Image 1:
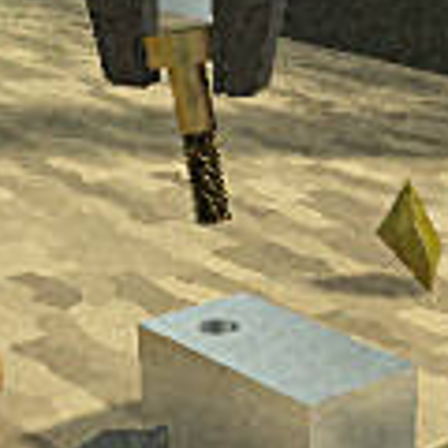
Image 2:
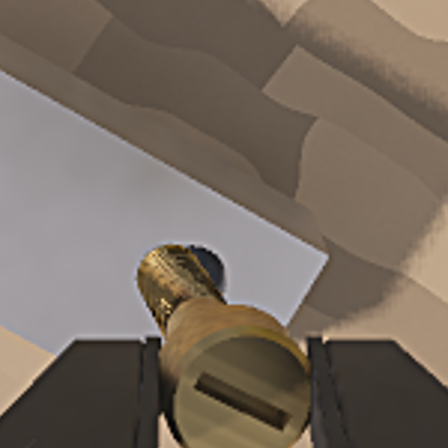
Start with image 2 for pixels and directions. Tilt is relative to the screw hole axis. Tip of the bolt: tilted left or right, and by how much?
Left by 10°
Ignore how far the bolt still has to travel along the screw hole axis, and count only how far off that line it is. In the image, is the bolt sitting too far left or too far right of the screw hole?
Left
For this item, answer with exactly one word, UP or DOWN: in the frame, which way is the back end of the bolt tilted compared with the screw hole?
DOWN
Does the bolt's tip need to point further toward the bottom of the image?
Yes
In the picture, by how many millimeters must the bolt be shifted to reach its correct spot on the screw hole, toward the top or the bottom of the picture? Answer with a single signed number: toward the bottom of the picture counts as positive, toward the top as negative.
+6 mm
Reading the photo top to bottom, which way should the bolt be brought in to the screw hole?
Toward the bottom
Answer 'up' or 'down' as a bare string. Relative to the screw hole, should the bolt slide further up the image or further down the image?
down
